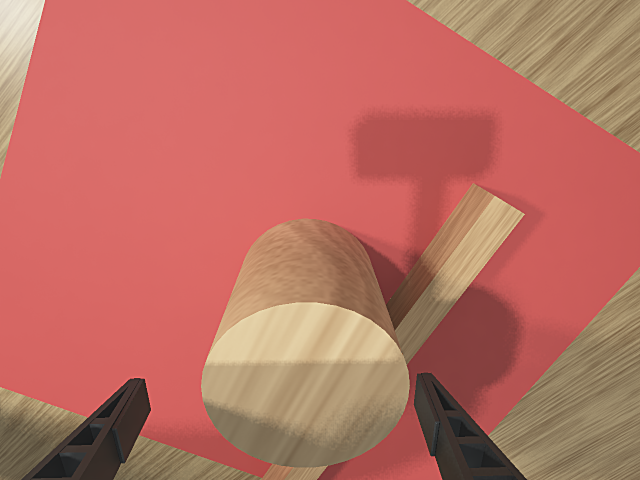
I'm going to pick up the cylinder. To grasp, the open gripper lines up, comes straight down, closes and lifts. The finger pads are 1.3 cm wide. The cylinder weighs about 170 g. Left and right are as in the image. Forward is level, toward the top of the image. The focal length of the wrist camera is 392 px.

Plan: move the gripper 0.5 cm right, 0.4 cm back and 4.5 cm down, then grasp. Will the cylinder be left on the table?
No

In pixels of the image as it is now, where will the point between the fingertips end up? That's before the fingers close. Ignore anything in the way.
(301, 325)

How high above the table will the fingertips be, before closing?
3.4 cm
